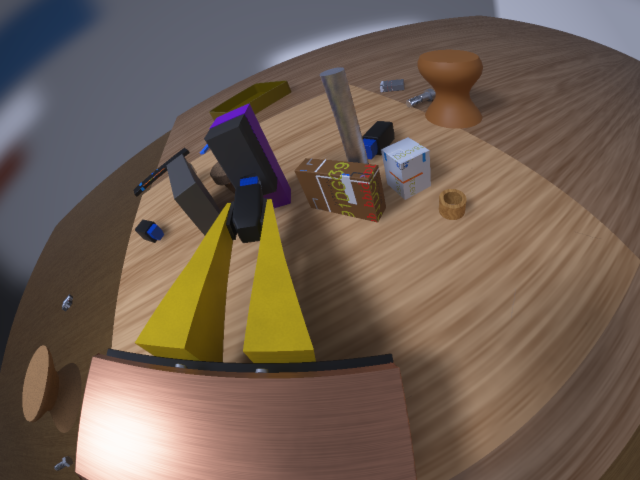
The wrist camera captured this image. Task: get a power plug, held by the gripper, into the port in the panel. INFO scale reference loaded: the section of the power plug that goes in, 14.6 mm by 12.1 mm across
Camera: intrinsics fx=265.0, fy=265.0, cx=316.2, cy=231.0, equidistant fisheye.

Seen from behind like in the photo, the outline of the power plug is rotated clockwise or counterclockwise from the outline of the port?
clockwise
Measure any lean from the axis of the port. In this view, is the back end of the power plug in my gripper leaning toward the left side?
No
